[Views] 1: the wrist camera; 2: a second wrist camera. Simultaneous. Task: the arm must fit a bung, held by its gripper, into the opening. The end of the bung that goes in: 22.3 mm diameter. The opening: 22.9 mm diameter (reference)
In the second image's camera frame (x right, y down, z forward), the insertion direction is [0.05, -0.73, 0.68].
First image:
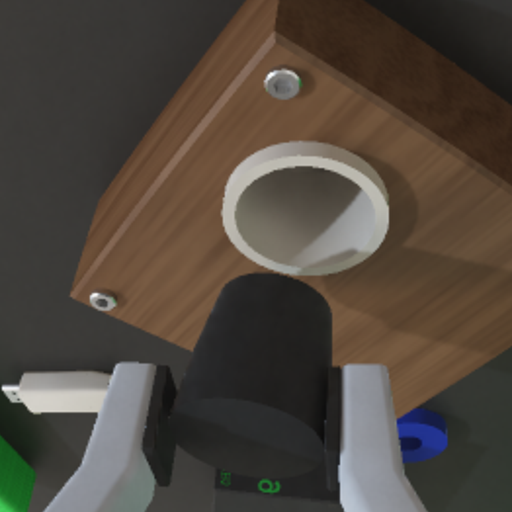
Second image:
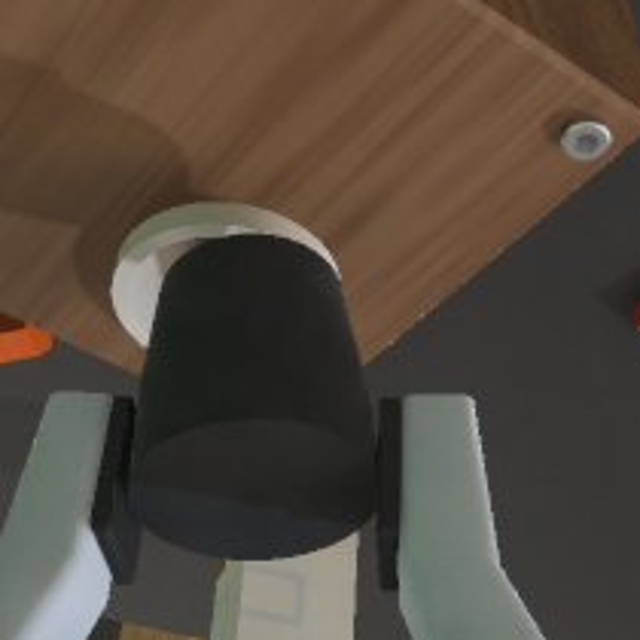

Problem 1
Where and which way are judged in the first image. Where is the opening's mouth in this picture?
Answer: [305, 220]
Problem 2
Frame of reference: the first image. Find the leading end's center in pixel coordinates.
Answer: [274, 311]
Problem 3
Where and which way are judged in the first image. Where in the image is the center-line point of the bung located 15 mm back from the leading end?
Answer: [257, 386]
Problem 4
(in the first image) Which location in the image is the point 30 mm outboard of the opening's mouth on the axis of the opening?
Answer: [296, 374]
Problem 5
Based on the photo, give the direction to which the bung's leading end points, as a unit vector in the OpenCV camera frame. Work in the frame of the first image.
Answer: [0.15, -0.75, 0.64]
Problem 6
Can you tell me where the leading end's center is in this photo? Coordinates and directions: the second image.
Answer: [250, 298]
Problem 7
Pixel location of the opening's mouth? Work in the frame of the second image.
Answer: [224, 305]
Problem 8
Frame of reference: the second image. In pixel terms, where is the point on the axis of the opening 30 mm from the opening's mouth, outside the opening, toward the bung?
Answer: [194, 525]
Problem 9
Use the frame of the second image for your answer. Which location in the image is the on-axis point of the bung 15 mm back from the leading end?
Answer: [253, 412]
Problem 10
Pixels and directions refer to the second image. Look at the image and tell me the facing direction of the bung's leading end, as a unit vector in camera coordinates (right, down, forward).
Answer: [-0.07, -0.72, 0.69]
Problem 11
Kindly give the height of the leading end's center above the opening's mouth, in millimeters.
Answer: 9.3
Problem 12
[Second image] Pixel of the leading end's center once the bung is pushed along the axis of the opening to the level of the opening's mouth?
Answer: [258, 235]
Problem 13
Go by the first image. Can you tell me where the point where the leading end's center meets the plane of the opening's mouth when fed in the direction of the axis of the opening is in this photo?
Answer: [278, 269]
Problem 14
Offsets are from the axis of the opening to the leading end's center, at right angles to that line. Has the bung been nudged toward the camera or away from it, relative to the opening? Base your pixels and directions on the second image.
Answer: Toward it
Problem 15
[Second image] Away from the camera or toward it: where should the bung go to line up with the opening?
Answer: Away from it
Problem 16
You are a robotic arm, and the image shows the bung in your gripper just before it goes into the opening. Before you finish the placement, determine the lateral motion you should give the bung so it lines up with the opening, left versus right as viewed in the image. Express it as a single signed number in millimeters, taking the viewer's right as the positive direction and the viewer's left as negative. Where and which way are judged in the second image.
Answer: -2.8 mm
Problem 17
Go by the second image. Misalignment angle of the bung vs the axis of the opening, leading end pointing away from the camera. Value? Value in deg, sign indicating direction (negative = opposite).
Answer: 2
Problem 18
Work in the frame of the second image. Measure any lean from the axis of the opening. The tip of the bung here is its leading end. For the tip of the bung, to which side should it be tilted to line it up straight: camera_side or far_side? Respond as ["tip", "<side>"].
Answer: ["tip", "camera_side"]
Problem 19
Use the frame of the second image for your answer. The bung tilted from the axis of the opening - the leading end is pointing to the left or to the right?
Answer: left
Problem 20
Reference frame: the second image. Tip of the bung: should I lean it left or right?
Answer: Right.
